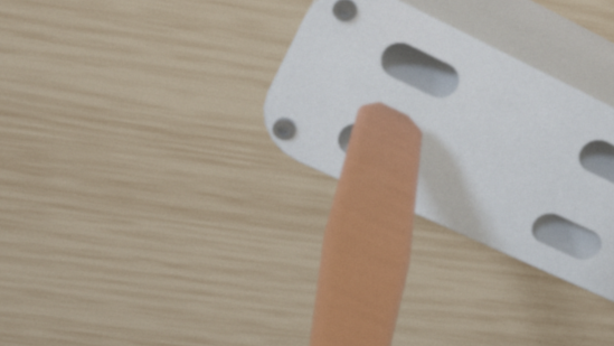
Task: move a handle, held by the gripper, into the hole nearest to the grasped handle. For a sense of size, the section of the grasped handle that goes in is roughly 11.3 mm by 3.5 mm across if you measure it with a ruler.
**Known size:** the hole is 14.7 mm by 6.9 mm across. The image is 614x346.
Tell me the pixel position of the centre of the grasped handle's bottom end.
(391, 113)
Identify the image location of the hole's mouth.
(420, 70)
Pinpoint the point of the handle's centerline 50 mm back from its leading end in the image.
(356, 310)
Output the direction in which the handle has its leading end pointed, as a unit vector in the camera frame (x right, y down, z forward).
[-0.02, -0.38, 0.93]
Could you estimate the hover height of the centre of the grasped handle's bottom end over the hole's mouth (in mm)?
11.0 mm
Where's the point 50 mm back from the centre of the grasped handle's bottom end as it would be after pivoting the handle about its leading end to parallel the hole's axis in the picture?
(362, 307)
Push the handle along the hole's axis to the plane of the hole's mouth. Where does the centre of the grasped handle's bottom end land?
(395, 87)
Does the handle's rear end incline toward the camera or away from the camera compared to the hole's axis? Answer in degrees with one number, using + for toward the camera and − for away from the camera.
-1
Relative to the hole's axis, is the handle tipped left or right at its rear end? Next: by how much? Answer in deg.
Left, 1°
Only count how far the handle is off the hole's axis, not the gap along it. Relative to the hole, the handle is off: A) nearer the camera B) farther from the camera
B
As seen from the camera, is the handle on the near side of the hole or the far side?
far
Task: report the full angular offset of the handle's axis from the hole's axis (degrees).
1°
